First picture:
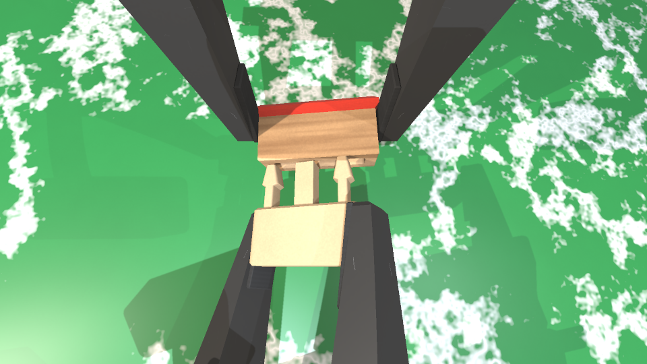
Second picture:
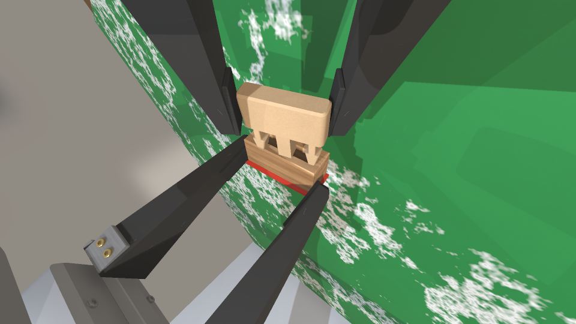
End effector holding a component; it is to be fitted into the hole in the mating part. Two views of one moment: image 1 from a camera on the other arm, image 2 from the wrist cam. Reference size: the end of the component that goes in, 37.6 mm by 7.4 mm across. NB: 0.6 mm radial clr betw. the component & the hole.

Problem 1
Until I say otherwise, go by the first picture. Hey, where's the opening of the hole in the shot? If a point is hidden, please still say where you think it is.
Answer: (319, 163)

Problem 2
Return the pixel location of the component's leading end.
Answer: (307, 164)

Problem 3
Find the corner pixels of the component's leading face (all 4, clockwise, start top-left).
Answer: (266, 165), (346, 155), (349, 163), (274, 171)

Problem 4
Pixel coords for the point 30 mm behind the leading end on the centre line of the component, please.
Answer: (305, 238)

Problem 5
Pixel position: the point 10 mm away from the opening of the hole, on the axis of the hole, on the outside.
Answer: (319, 186)

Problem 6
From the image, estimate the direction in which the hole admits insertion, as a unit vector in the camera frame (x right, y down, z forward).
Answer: [-0.03, -0.97, 0.23]

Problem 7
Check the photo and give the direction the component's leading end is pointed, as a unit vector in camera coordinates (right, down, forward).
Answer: [0.01, -0.94, 0.35]

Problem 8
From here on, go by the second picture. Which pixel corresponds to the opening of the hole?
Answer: (285, 145)

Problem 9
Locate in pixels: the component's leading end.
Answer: (287, 151)

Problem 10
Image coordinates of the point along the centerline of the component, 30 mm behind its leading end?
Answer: (283, 113)

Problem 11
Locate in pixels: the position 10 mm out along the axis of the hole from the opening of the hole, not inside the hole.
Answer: (285, 133)

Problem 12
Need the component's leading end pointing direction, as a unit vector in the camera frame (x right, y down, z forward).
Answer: [0.08, 0.55, 0.83]

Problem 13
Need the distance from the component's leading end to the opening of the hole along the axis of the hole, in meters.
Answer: 0.0013 m

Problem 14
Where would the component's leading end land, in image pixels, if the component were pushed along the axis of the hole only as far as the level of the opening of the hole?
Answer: (287, 153)

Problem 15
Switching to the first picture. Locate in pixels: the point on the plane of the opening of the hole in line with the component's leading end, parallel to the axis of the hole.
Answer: (307, 161)

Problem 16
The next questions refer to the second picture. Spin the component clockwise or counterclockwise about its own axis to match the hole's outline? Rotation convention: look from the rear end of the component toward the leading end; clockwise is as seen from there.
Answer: Clockwise

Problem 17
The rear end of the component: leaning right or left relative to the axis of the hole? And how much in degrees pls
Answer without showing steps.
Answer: Left, 3.1 degrees

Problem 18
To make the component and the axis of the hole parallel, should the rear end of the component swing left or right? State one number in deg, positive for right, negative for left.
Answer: +3.1

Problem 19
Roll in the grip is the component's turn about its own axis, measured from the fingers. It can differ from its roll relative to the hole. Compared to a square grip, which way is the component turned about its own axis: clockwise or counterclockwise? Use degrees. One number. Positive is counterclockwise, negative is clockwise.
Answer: -22.4

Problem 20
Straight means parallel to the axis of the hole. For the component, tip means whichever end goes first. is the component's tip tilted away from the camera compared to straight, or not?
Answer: yes

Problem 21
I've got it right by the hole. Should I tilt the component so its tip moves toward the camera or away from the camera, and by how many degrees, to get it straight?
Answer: Tip toward the camera, 6.6°

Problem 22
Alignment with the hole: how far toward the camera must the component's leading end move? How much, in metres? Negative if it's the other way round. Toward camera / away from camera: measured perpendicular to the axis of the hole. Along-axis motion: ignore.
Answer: -0.0061

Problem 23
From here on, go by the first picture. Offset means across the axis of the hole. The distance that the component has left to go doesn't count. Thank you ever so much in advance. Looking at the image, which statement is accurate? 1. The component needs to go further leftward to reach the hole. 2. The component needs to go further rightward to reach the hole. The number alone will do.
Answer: 2

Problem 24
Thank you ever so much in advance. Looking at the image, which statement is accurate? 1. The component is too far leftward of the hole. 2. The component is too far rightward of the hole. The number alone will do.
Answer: 1

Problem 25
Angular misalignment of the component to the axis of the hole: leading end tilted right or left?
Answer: Right

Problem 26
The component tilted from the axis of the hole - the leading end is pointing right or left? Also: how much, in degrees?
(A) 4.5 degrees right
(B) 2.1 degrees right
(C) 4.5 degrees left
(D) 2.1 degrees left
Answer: B
